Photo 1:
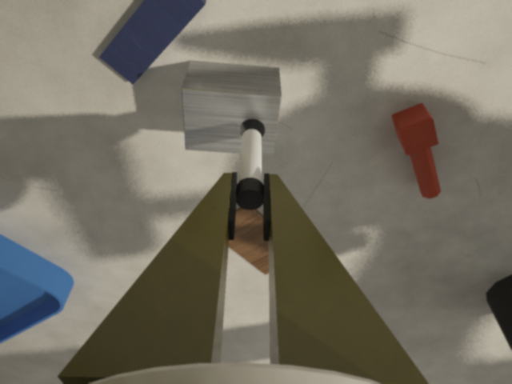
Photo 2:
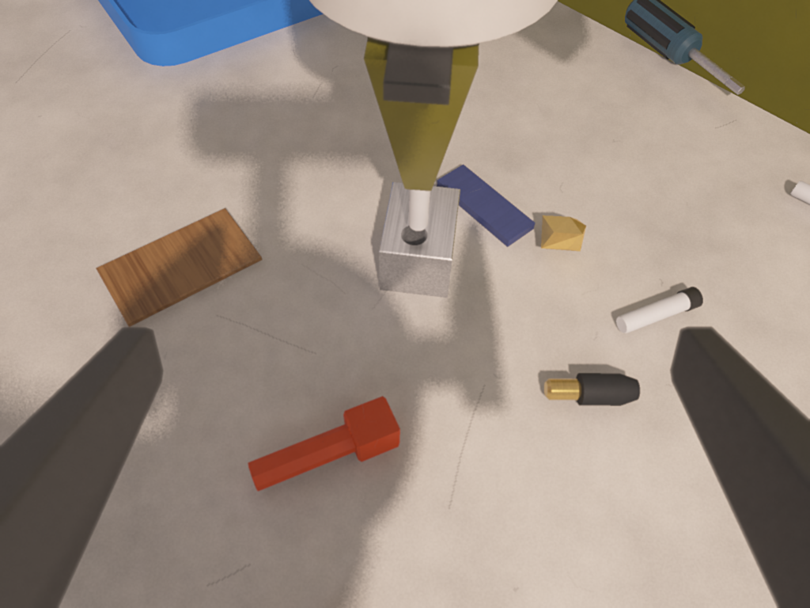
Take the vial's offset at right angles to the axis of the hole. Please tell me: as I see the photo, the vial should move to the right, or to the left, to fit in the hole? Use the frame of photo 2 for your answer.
To the left
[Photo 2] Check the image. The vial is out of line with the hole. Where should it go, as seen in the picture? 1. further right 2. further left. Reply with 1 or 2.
2
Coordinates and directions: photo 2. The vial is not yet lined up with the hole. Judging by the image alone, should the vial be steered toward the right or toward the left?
Toward the left
